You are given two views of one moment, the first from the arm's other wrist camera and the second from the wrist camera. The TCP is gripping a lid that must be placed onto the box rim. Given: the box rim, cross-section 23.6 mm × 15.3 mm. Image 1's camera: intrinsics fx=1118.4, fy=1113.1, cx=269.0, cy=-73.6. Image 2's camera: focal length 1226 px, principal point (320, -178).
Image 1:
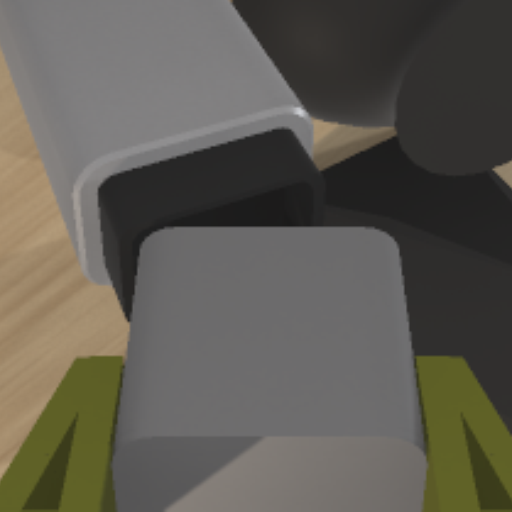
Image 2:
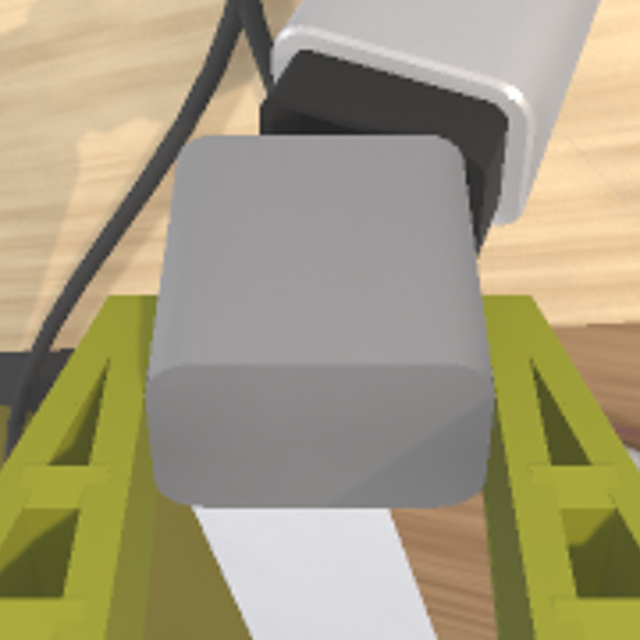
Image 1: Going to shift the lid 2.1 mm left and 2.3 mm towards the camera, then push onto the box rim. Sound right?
No. Tilt the lid's tail end 22° right and 8° away from the camera, pivoting on its leading end. Then make that move, and push it straight on.
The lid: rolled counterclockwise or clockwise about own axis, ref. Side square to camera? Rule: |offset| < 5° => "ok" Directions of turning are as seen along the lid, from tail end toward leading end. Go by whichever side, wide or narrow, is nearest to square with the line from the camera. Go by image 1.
ok
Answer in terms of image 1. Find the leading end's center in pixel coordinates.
(269, 288)
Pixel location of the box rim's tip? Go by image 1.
(226, 249)
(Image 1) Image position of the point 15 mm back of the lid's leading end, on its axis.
(269, 411)
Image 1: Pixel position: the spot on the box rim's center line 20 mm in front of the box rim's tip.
(302, 396)
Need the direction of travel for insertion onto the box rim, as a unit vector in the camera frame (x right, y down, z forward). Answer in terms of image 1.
[-0.39, -0.48, 0.79]
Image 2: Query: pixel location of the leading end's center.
(319, 203)
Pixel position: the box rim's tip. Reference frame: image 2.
(367, 183)
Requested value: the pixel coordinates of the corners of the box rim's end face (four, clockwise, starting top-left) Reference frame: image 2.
(258, 93), (487, 162), (475, 274), (261, 201)
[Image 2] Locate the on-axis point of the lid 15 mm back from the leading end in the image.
(319, 338)
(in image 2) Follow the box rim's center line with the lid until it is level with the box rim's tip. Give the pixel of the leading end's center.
(341, 164)
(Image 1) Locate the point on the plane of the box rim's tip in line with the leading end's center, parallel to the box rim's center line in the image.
(249, 251)
